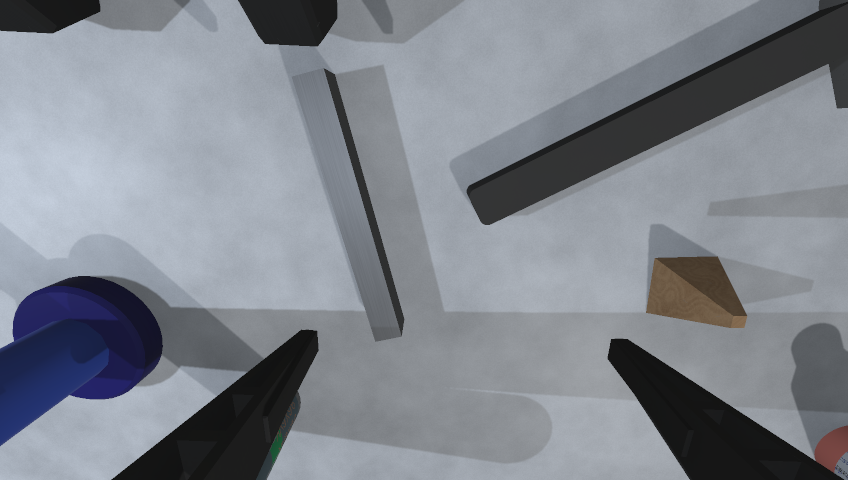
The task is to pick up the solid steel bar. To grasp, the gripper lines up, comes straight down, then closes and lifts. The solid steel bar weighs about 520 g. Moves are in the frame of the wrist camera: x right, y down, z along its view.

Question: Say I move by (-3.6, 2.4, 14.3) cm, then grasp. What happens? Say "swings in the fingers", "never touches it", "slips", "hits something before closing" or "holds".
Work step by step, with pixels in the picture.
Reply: Open fingertips: (327, 317) and (451, 321)
Their height above the table: 0.6 cm
Way in: clear.
The fingers overlap it by 1.7 cm from their tips.
Width at the pads: 1.9 cm
Once gripped, the pads press on it about 5° from head-on.
Weight: about 520 g
Center of mass: (356, 215), 7.8 cm horizontally from the middle of where it's gripped
That's more twist than the pads can resist.
Answer: swings in the fingers
